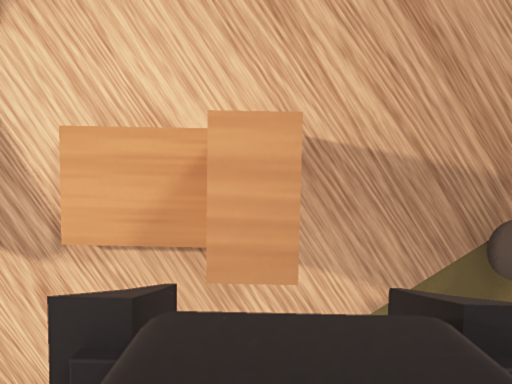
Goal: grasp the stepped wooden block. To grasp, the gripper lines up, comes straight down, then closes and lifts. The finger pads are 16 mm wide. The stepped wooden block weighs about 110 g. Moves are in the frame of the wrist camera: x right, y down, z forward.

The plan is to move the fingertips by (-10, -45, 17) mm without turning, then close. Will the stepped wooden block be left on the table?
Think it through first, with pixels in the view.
Open fingertips: (163, 186) and (349, 189)
Their height above the table: 36 mm
Way in: clear.
The fingers overlap it by 30 mm from their tips.
Width at the pads: 31 mm
Once gripped, the pads press on it head-on.
Weight: about 110 g
Center of mass: (215, 190), 18 mm horizontally from the middle of where it's gripped
The pads can hold that.
Answer: No.
